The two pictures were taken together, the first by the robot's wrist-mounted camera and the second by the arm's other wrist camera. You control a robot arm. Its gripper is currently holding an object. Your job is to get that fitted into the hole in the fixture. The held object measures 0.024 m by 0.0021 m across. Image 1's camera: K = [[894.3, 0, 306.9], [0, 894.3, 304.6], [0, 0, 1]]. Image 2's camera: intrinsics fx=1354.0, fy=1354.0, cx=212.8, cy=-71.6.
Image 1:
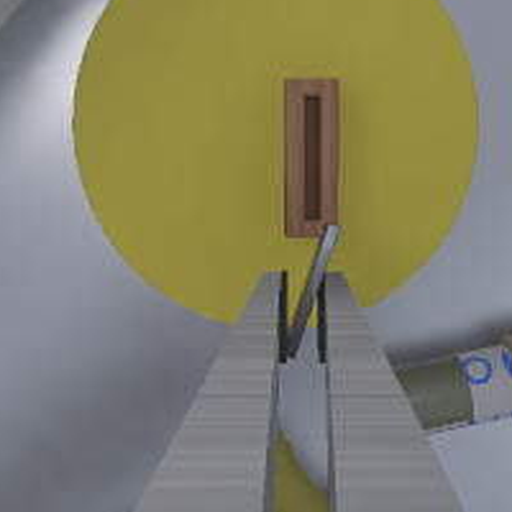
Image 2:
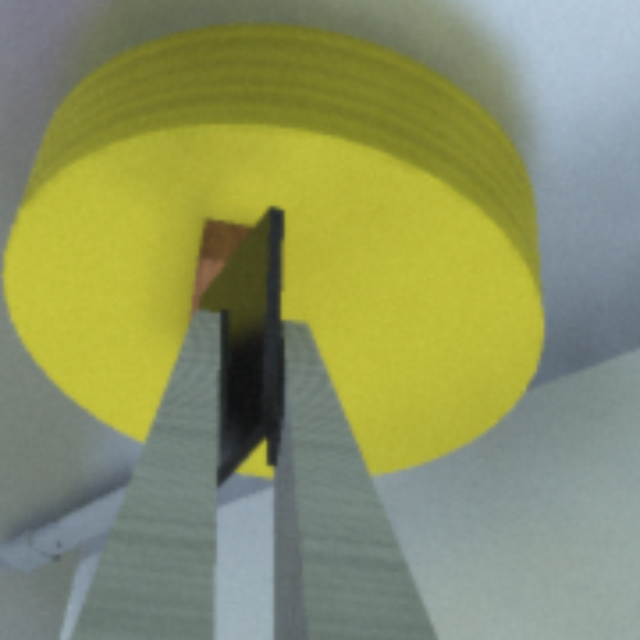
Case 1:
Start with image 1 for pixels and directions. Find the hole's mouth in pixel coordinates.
[312, 158]
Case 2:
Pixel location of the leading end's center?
[310, 279]
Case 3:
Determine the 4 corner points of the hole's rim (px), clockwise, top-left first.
[304, 95], [321, 96], [320, 220], [304, 220]
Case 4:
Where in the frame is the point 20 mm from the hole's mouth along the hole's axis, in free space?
[322, 158]
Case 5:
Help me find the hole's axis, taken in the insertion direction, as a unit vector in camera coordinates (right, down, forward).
[-0.08, -0.16, 0.98]
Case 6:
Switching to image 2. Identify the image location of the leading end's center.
[240, 254]
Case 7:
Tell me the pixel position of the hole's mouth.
[223, 332]
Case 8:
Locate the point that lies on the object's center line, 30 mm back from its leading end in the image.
[227, 455]
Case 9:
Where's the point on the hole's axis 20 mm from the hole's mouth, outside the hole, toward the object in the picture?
[203, 448]
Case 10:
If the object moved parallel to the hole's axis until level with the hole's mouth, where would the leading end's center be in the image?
[244, 227]
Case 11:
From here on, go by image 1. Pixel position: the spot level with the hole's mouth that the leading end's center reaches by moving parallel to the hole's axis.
[308, 276]
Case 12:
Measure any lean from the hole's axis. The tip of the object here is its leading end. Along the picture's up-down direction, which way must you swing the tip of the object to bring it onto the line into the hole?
Upward
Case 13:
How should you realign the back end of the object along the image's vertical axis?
Tilt it down
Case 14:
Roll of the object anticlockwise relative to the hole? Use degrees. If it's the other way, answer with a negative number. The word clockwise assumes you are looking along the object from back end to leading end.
-19
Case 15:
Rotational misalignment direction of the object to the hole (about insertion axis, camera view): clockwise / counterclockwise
clockwise
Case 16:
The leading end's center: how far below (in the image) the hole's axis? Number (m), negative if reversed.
0.0245
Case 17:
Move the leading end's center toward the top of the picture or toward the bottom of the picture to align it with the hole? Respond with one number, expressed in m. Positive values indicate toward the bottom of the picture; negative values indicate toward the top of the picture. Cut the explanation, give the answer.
-0.0245
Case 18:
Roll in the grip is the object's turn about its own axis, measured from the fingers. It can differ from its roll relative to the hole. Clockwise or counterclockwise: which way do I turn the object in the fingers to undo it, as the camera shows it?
counterclockwise
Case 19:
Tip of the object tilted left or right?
Right
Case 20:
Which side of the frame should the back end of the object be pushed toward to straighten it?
Right
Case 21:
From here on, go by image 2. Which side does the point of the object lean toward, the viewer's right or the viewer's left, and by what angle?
The viewer's left, 5°
